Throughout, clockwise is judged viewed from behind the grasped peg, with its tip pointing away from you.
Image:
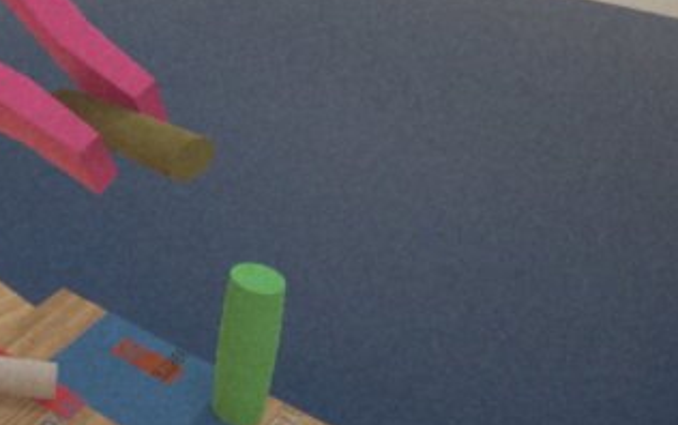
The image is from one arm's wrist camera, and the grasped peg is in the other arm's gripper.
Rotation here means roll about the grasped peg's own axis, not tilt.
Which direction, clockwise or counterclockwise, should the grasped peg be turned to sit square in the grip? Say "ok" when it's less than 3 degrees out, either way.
Clockwise
